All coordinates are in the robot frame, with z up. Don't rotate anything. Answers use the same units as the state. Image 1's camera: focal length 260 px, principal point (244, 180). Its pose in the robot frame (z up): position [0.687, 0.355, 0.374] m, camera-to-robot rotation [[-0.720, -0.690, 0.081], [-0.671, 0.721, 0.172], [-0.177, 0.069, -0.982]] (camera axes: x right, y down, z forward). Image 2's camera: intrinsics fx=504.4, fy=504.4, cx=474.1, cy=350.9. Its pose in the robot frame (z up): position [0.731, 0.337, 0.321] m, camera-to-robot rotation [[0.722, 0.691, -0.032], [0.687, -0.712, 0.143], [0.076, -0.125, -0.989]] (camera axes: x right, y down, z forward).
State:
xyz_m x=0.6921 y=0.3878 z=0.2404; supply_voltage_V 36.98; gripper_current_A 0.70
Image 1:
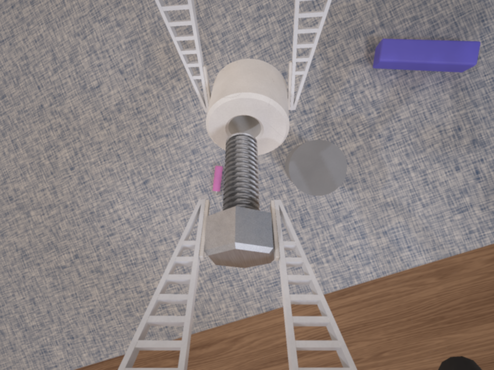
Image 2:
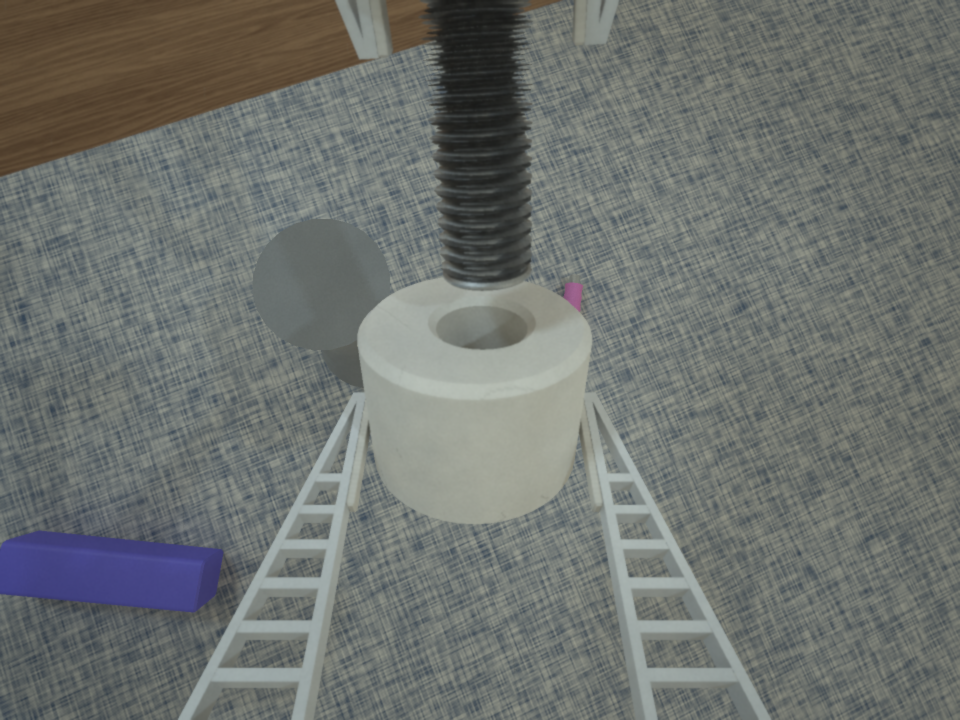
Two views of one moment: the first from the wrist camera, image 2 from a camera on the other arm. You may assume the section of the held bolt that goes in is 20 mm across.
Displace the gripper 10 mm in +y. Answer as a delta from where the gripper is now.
x=0.0000 y=0.0100 z=0.0000

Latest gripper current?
0.70 A
